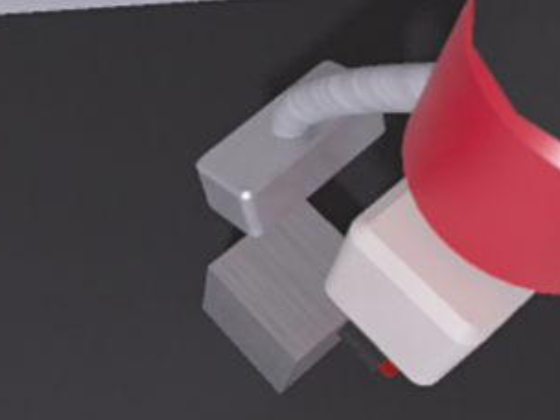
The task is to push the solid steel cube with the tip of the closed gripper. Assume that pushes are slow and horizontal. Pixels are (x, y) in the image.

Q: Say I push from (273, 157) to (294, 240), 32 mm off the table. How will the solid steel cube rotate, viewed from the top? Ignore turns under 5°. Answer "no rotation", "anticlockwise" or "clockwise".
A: clockwise
